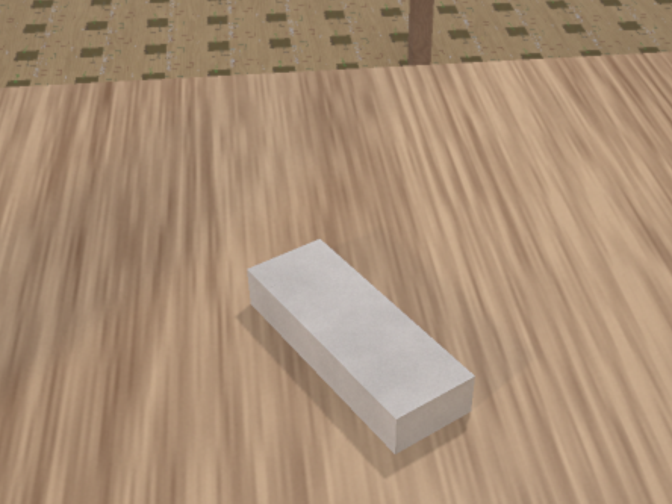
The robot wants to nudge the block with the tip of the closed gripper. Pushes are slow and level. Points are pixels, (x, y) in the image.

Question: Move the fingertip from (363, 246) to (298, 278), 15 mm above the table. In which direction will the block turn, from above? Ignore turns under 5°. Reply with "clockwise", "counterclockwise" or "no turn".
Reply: counterclockwise
